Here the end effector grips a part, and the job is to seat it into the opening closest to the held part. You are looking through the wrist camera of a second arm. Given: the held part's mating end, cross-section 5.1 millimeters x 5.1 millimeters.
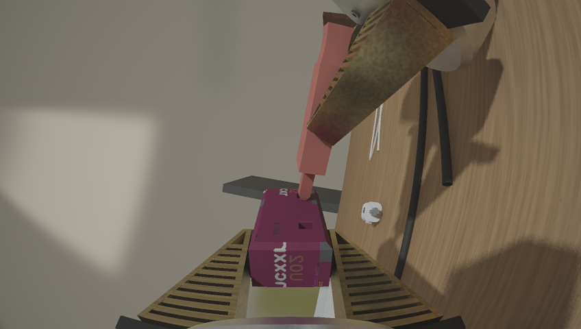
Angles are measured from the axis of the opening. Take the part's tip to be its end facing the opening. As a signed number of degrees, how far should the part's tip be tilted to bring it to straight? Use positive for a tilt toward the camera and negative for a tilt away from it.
+5°

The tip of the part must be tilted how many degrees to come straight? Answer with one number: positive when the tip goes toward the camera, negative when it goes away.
+5°

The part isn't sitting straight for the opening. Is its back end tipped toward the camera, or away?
Toward

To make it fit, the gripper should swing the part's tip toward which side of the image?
Right

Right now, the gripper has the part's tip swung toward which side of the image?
Left

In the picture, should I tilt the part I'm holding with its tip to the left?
No

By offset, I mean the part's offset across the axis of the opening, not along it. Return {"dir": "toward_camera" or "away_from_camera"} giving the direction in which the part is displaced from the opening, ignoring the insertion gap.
{"dir": "toward_camera"}

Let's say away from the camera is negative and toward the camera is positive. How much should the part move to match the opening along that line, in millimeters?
-5.4 mm
